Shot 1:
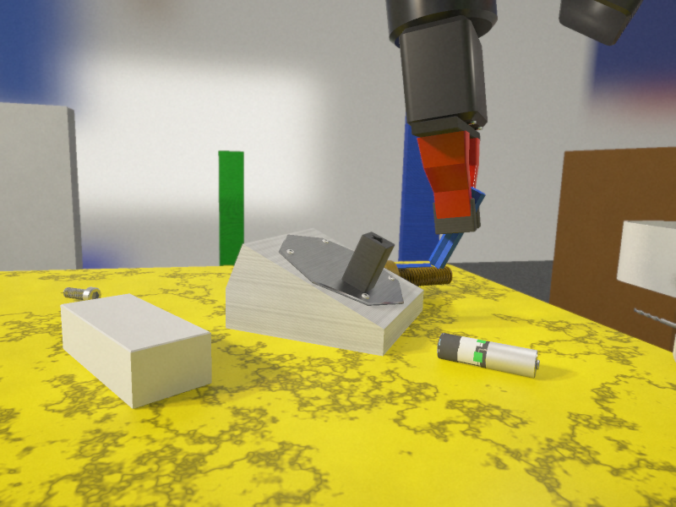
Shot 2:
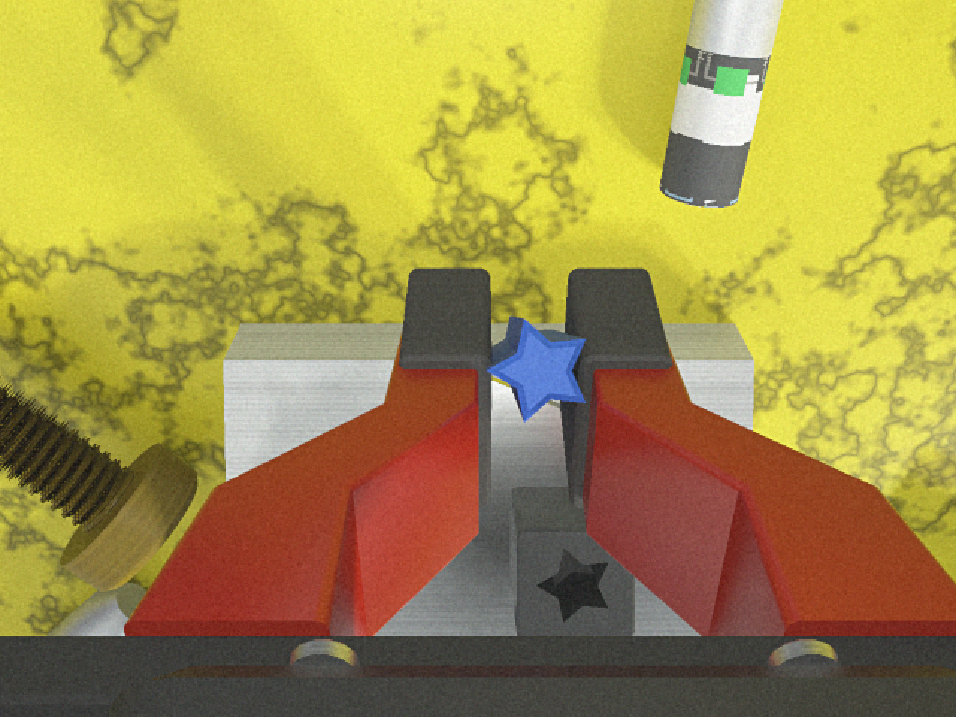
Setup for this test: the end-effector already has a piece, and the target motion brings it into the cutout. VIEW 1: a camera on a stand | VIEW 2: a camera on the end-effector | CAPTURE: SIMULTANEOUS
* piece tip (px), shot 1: [435, 265]
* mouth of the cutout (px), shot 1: [379, 239]
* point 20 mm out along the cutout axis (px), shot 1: [392, 210]
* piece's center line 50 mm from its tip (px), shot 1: [475, 193]
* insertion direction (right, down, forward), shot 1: [-0.40, 0.87, 0.29]
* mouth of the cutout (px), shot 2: [576, 585]
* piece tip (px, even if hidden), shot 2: [521, 350]
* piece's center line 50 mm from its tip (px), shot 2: [540, 370]
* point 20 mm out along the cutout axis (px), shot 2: [590, 629]
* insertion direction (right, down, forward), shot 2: [0.00, -0.08, 1.00]
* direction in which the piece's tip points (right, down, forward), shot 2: [0.00, -0.05, 1.00]
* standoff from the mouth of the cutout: 0.3 mm
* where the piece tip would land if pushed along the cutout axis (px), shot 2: [521, 350]
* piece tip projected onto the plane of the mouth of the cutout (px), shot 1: [434, 265]
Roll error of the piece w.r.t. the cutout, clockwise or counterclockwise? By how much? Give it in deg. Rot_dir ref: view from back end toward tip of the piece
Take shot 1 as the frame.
0°
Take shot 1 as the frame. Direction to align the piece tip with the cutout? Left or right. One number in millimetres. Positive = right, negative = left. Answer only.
-38.0
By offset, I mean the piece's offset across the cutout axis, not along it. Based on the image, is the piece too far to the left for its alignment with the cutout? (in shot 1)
No
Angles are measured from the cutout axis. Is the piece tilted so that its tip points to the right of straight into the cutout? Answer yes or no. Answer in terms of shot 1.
no
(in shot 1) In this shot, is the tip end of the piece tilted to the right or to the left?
It's tilted to the left.
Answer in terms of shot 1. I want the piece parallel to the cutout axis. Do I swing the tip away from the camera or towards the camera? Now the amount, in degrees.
0°
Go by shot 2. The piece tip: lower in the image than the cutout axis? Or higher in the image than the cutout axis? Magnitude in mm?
higher, 37.0 mm
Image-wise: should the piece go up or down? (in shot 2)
Down
